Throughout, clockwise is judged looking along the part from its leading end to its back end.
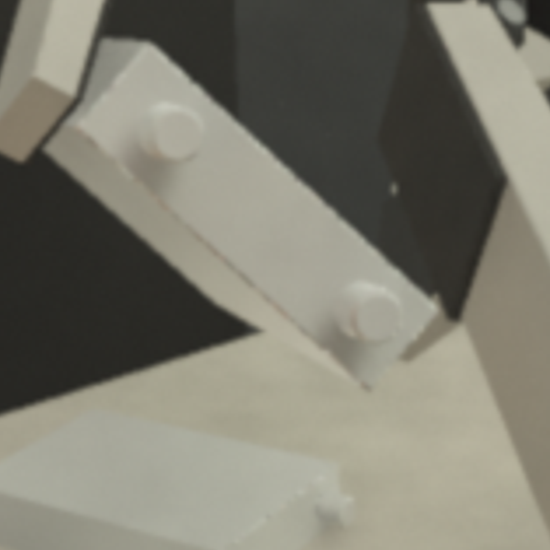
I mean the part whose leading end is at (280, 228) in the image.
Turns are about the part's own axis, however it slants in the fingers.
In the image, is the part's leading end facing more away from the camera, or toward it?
Toward
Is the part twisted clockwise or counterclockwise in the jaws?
Clockwise
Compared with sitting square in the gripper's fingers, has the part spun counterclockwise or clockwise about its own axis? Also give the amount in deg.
14° clockwise
